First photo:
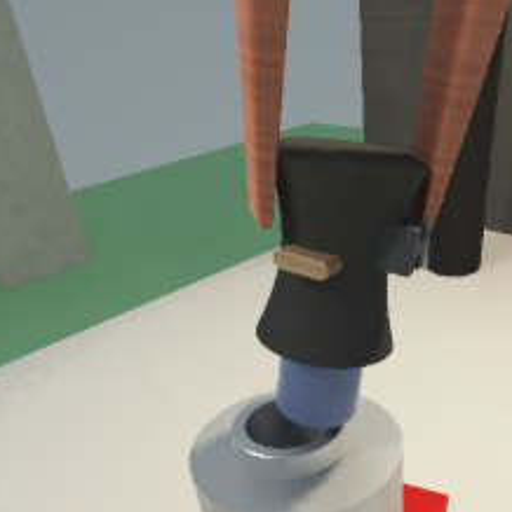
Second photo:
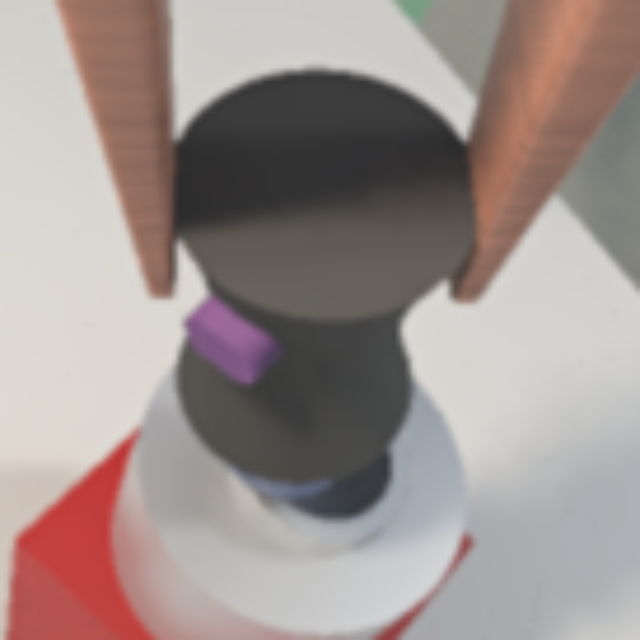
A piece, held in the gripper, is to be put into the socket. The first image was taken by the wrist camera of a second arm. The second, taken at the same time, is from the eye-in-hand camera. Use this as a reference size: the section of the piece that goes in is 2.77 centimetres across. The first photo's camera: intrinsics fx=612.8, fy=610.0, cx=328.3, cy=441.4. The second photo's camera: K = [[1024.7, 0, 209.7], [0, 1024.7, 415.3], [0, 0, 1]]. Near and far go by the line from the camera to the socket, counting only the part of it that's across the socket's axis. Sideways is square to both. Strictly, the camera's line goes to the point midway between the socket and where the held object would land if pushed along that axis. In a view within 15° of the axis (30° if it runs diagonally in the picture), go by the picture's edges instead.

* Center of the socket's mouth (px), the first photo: (287, 421)
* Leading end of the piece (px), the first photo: (316, 407)
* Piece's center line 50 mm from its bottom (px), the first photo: (334, 265)
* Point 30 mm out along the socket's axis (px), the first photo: (277, 346)
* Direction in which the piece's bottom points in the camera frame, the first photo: [-0.12, 0.82, 0.57]
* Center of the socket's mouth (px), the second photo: (326, 455)
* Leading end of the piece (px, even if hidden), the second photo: (284, 438)
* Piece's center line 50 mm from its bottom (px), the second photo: (304, 307)
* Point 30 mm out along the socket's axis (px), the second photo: (373, 389)
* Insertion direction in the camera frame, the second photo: [-0.20, 0.45, 0.87]
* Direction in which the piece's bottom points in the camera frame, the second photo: [0.00, 0.45, 0.89]
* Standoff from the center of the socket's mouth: 4.4 mm
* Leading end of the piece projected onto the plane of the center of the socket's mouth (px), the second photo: (279, 447)
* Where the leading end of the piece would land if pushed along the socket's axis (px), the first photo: (317, 417)

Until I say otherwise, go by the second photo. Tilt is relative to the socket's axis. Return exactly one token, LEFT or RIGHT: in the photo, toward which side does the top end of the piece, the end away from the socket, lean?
LEFT

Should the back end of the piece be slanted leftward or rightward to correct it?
It should be slanted rightward.

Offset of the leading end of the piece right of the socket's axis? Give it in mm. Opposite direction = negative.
-9.3

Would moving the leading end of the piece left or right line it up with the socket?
Right

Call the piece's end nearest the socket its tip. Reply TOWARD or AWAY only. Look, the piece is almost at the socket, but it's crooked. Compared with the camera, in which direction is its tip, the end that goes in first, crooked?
AWAY

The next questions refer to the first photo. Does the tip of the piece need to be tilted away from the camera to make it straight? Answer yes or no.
yes

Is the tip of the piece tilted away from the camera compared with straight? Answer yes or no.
no
